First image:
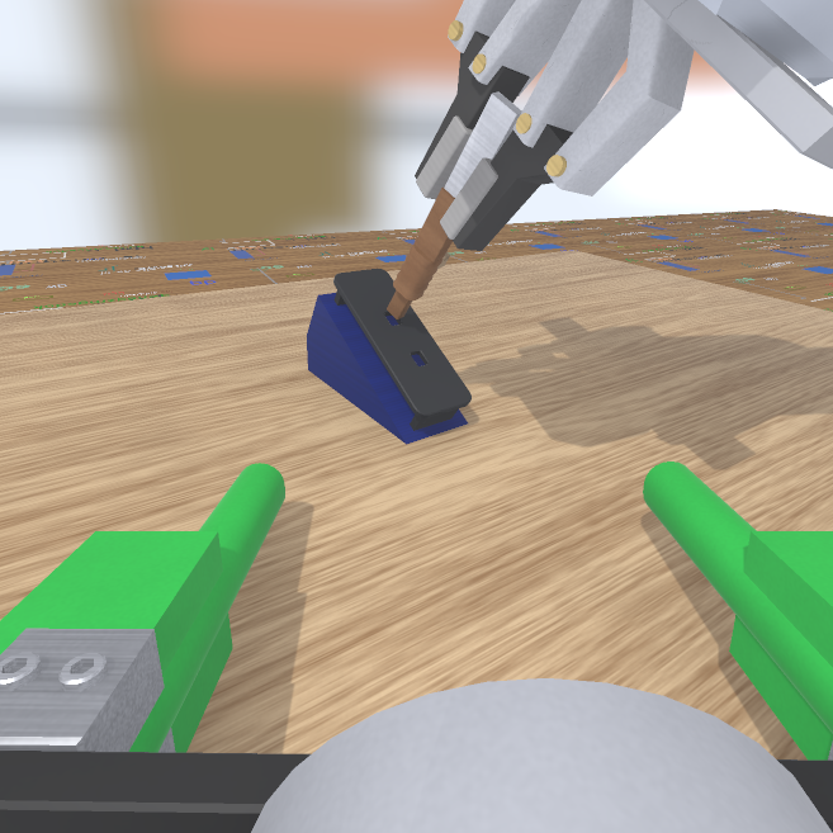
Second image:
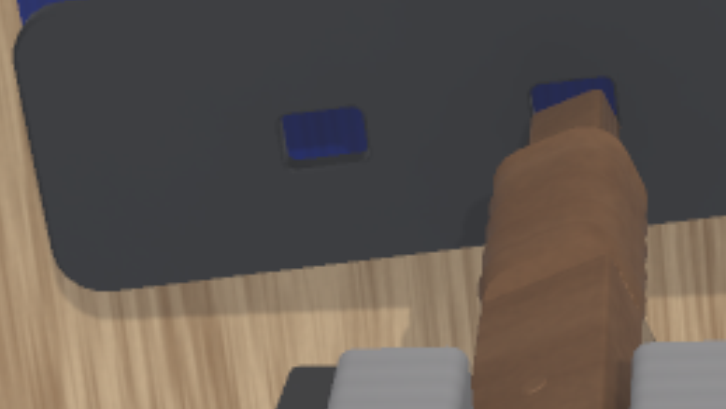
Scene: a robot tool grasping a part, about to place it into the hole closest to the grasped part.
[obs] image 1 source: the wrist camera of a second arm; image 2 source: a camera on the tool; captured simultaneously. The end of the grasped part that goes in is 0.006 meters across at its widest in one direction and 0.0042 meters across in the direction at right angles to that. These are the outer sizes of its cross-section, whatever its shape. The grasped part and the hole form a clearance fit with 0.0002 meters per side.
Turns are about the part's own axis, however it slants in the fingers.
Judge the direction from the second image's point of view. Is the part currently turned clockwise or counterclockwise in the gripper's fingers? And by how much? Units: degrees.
22° counterclockwise
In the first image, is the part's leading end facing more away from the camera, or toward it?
Away
